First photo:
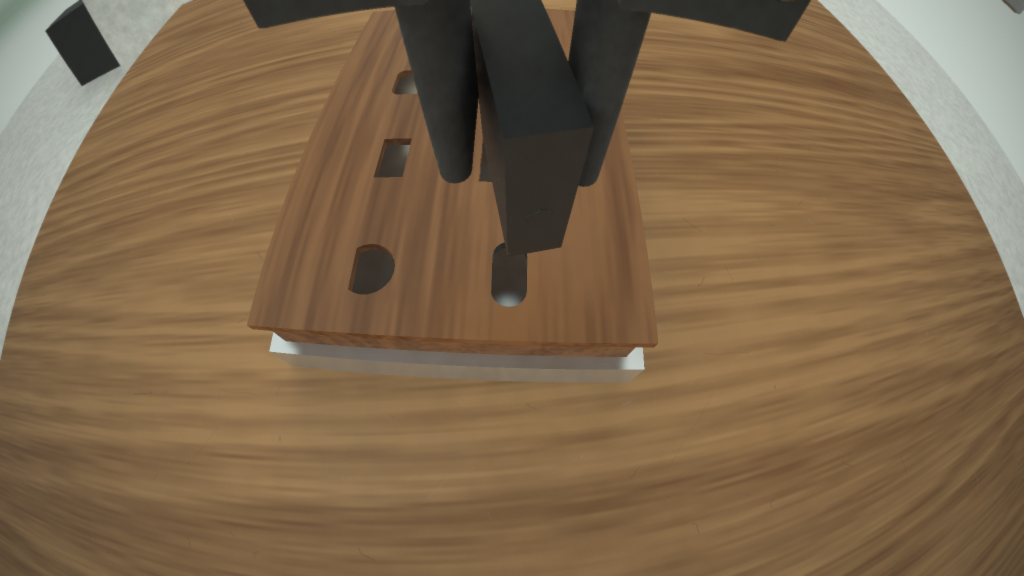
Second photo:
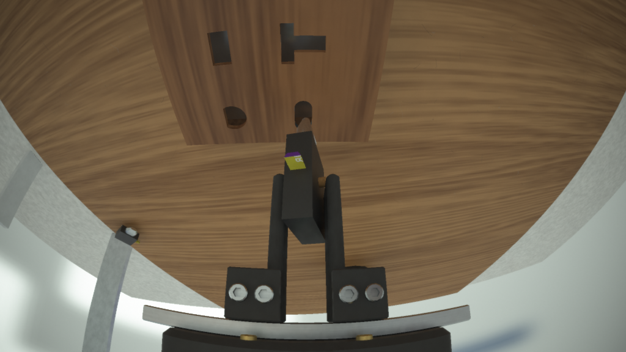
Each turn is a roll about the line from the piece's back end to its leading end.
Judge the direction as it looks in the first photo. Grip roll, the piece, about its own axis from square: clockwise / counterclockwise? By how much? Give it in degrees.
counterclockwise, 12.8 degrees
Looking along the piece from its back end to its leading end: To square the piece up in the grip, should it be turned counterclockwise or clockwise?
clockwise
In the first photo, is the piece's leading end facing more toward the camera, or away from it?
away
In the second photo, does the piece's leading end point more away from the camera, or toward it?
away
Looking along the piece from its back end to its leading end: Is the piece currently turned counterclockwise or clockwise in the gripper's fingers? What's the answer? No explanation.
counterclockwise
